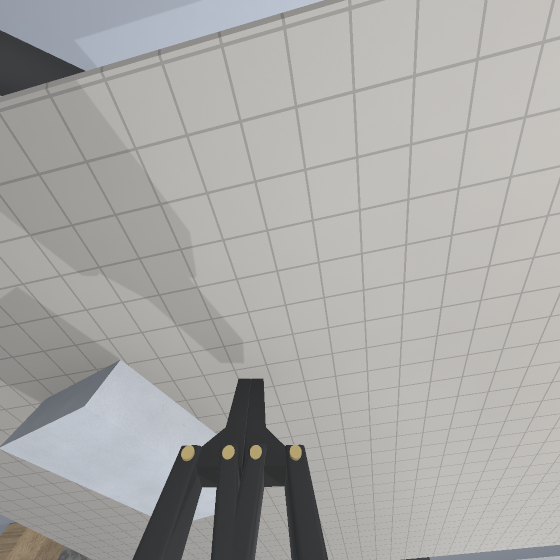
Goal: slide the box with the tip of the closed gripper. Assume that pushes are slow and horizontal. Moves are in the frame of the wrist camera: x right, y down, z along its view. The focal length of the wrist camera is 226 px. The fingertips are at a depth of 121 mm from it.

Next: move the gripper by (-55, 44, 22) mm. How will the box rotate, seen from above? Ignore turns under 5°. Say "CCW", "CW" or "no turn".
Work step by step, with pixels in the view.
The push goes from (251, 389) to (169, 442).
In the view, it goes mostly left.
The center of mass is at (150, 455). Projected to the push's height, it's at (153, 449).
The push's line passes through the center of mass.
Pushing left, through the center of mass, slides it with almost no turn.
Answer: no turn
